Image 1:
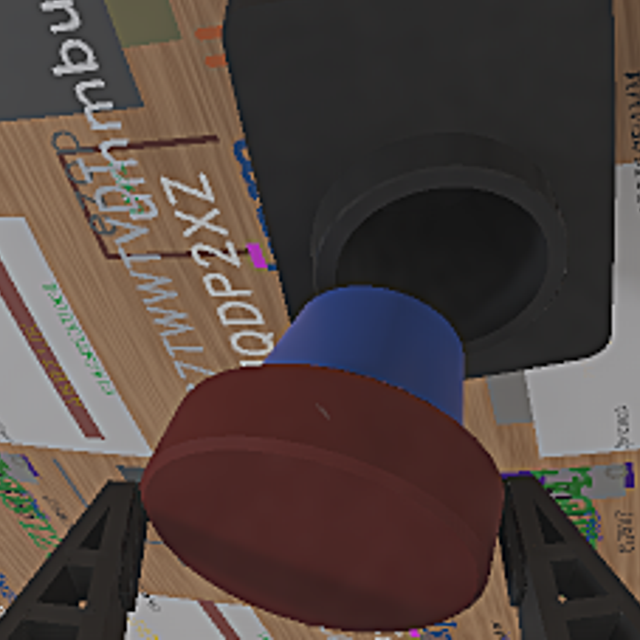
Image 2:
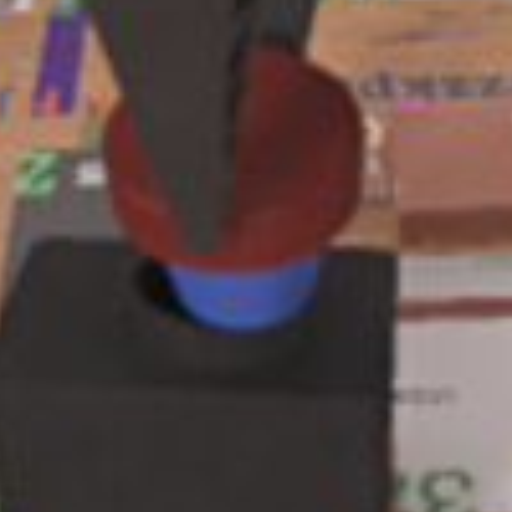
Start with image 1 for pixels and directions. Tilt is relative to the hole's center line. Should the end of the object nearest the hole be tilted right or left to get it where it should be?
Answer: left
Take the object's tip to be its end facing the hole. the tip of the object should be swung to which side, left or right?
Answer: left
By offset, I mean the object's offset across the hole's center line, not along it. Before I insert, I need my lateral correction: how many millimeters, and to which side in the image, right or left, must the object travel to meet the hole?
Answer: 9.9 mm, right
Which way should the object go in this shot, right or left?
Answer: It should go right.
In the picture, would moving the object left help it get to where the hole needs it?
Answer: No
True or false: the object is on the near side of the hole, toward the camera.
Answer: False
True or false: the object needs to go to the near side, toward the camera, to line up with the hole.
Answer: True
